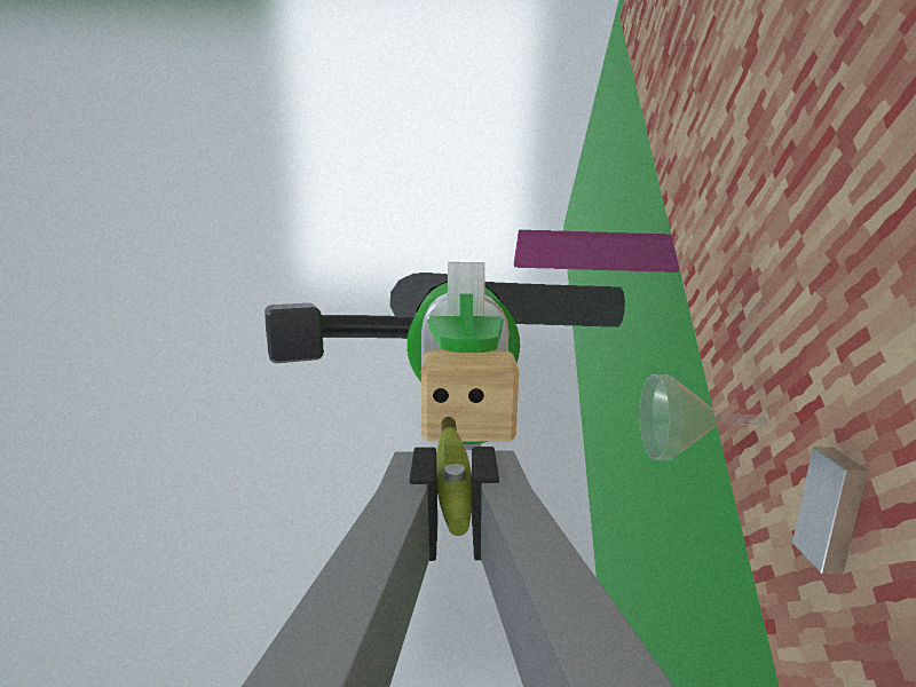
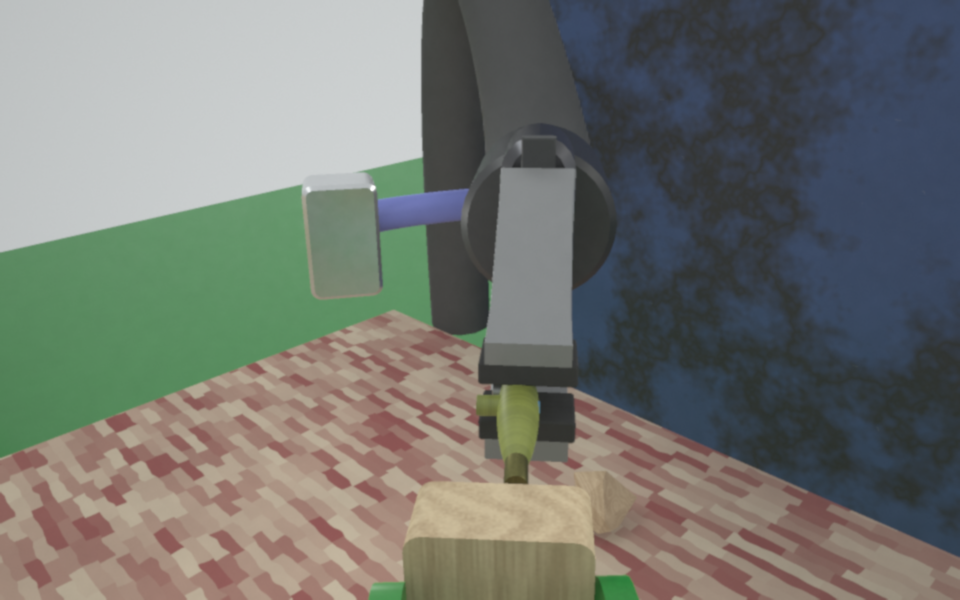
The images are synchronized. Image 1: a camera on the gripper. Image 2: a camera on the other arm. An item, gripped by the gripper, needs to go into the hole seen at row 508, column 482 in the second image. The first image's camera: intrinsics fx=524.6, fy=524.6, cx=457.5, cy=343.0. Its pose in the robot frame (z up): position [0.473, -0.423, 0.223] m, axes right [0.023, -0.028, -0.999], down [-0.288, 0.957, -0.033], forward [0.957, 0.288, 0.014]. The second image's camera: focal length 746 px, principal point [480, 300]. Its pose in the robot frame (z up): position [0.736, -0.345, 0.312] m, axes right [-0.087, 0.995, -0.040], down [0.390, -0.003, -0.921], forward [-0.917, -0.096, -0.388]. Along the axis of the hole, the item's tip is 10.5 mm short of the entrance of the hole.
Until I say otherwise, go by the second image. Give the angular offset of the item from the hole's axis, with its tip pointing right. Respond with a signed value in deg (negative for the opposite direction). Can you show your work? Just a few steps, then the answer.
Tip at [515, 486]
30 mm back along its center line: [518, 411]
If it were straight, that would be at [521, 405]
The difference has a component of 3.1 px left
At about 4.55 px/mm, that's 3.1 / 4.55 = 0.7 mm
Its back end leans asin(0.7 / 30) = 1° that way, so its tip points right
So: 1
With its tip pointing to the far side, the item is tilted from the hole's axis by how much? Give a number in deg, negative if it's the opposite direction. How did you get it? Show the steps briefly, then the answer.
Tip at [515, 486]
30 mm back along its center line: [518, 411]
If it were straight, that would be at [521, 405]
The difference has a component of 5.9 px to the far side
At about 3.99 px/mm, that's 5.9 / 3.99 = 1.5 mm
Its back end leans asin(1.5 / 30) = 3° that way, so its tip points to the near side
So: -3
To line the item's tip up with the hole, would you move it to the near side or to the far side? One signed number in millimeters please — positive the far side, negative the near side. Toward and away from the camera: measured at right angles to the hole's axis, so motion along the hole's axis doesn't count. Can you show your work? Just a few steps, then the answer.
The second image: tip at [515, 486], hole at [482, 508]
The first image: tip at [448, 423], hole at [440, 395]
Let g be the gap along the axis, d the offset away from the second image's camera, and s the offset to the right in the second image
s ≈ 5.3 mm
In the second image it looks 4.8 mm out along the axis: 0.6 g - 0.8 d + 0.03 s = 4.8
In the first image it looks 2.9 mm across the axis (right is positive): 0.99 d + 0.15 s = 2.9
Solving: g = 10.6 mm, d = 2.1 mm
So: -2.1
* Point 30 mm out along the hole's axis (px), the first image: [438, 437]
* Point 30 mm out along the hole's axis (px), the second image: [495, 418]
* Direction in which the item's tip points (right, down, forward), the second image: [-0.06, 0.31, -0.95]
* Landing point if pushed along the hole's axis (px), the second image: [513, 522]
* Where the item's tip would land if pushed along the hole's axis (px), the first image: [448, 409]
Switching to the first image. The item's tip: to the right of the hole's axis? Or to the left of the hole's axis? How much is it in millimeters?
Right, 2.7 mm
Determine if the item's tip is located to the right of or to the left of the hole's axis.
Right
